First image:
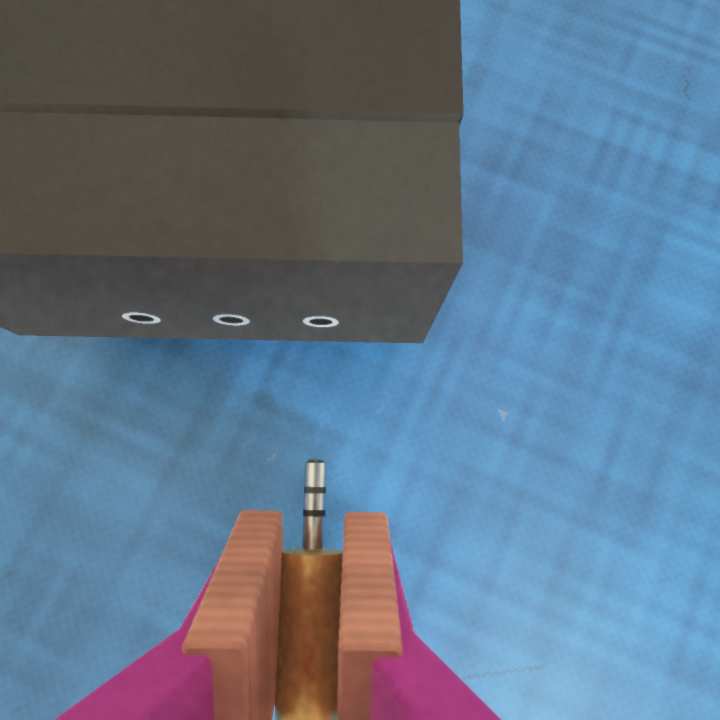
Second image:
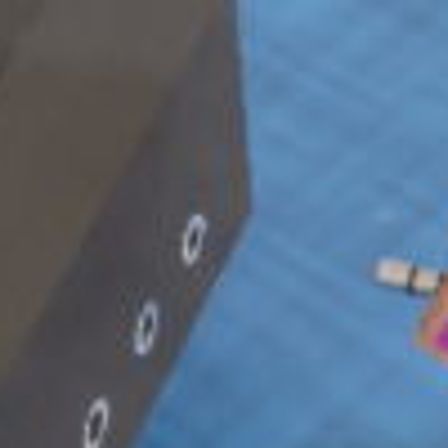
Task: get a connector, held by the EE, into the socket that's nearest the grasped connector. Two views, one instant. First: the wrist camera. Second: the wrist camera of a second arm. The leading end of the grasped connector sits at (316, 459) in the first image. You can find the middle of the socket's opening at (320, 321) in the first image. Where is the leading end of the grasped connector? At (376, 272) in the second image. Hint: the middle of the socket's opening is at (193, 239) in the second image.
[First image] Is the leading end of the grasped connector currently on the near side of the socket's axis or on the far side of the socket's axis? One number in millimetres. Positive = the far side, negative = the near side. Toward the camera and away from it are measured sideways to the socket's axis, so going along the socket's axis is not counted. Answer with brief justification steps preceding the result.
The first image: tip at (316, 459), socket at (320, 321)
The second image: tip at (376, 272), socket at (193, 239)
Let g be the gap along the axis, d the offset away from the first image's camera, and s the offset to the right in the first image
s ≈ 0.0 mm
In the first image it looks 22.2 mm out along the axis: 0.96 g + 0.29 d = 22.2
In the second image it looks -1.1 mm across the axis (down is positive): 0.71 d - 0.7 s = -1.1
Solving: g = 23.6 mm, d = -1.5 mm
Answer: -1.5
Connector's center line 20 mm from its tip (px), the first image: (311, 592)
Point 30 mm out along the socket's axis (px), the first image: (314, 500)
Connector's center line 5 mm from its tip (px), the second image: (416, 281)
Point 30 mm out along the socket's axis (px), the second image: (427, 292)
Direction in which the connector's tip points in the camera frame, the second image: [-0.92, -0.18, 0.34]
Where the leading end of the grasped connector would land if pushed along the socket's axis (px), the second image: (192, 230)
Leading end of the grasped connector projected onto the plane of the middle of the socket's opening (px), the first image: (320, 319)
